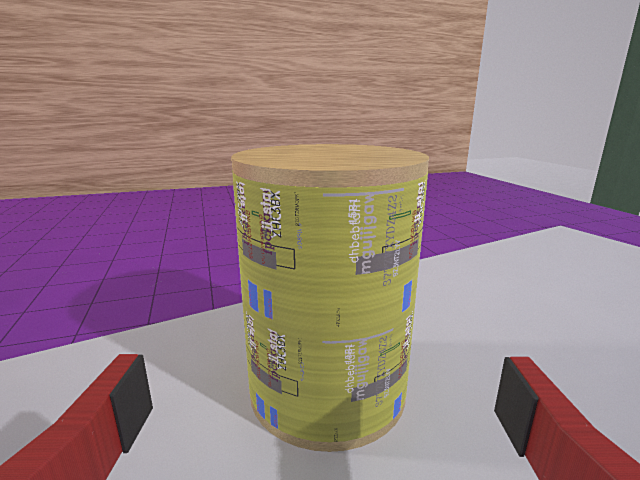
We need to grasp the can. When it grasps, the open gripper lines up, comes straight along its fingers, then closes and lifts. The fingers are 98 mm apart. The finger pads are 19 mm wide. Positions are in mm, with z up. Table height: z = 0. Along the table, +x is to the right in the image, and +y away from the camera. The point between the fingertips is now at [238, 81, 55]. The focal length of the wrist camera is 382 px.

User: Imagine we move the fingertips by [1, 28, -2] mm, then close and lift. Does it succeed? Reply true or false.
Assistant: false
